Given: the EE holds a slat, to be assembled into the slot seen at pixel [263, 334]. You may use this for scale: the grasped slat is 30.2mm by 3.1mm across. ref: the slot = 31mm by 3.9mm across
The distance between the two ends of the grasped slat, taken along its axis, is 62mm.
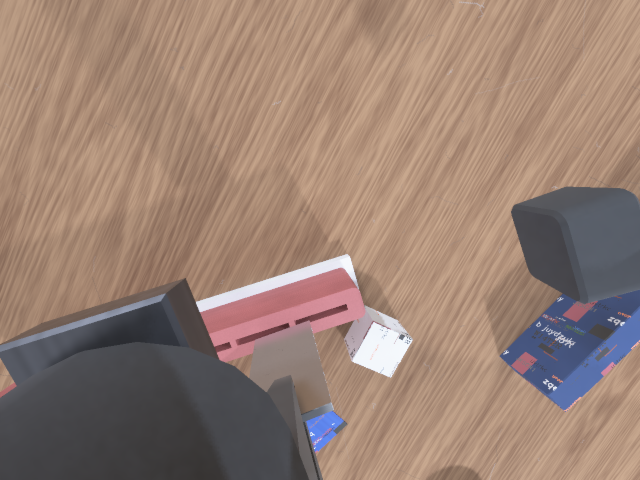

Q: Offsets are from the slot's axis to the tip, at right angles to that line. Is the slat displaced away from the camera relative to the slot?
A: No

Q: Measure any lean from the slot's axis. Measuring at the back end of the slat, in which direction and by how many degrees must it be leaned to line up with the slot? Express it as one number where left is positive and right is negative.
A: +3°

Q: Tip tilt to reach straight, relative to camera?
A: 2° toward the camera.

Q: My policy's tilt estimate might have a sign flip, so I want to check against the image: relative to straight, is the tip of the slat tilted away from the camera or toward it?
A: The tip is tilted away from the camera.

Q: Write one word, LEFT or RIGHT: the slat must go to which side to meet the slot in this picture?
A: LEFT

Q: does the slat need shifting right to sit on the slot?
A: no
